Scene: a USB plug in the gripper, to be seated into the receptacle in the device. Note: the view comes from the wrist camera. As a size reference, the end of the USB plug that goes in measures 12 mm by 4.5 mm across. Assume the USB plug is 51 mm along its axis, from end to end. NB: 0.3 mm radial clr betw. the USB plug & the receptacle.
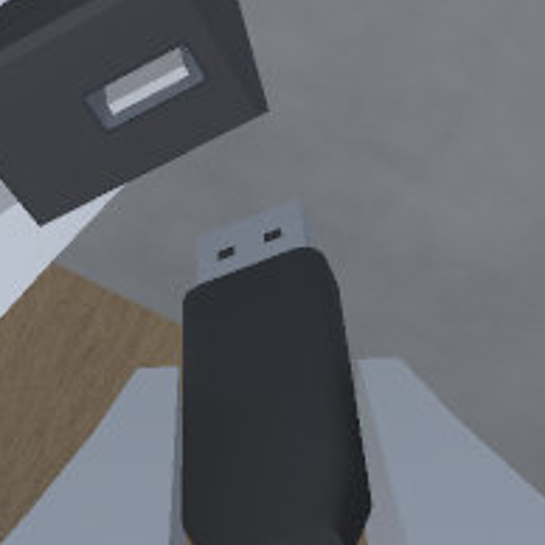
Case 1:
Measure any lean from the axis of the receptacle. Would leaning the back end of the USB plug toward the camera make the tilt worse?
Yes
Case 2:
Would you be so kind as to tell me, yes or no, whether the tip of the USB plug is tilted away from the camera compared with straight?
Yes
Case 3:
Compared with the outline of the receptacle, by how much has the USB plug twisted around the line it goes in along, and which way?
Clockwise, 4°.
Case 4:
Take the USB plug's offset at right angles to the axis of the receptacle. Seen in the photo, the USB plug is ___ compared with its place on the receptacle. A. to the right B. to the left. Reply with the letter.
A
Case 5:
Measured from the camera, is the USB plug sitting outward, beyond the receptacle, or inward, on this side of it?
Outward
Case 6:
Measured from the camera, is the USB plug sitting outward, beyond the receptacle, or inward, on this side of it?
Outward
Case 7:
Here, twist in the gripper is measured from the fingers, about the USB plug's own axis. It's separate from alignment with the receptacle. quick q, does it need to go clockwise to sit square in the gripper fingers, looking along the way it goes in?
yes
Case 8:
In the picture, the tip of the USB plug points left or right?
right
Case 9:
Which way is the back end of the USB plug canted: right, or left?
It's canted left.
